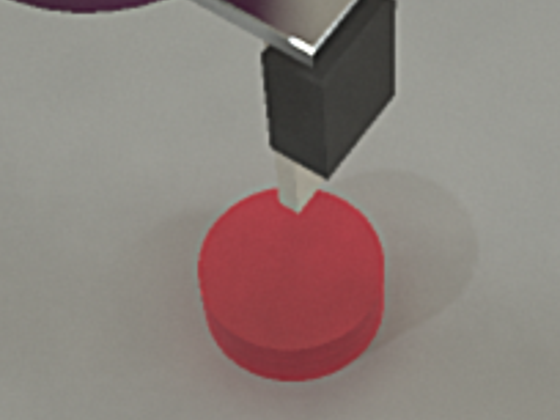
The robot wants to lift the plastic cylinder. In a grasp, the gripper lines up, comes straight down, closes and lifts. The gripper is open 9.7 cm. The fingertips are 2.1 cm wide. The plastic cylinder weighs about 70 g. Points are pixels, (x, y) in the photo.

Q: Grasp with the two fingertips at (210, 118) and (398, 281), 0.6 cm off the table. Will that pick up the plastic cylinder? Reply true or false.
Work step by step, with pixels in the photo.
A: Way in: a finger hits the plastic cylinder at (384, 277).
Answer: false
